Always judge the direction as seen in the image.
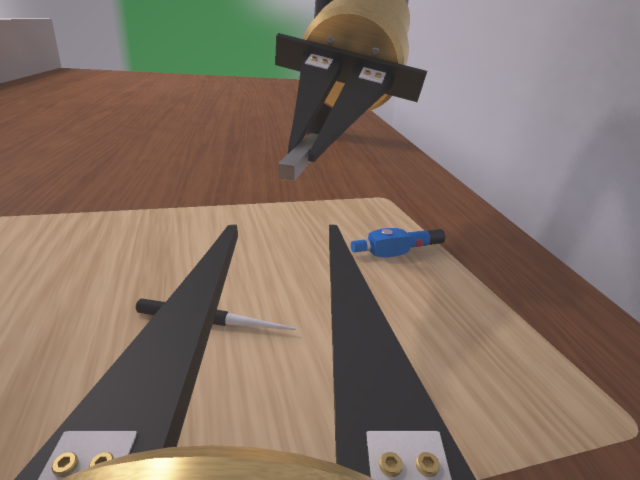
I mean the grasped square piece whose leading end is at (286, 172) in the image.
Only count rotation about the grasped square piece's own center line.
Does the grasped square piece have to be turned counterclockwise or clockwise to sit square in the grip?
clockwise
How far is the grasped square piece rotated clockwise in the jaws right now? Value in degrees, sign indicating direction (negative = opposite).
-8.7
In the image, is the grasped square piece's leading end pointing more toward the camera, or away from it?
toward
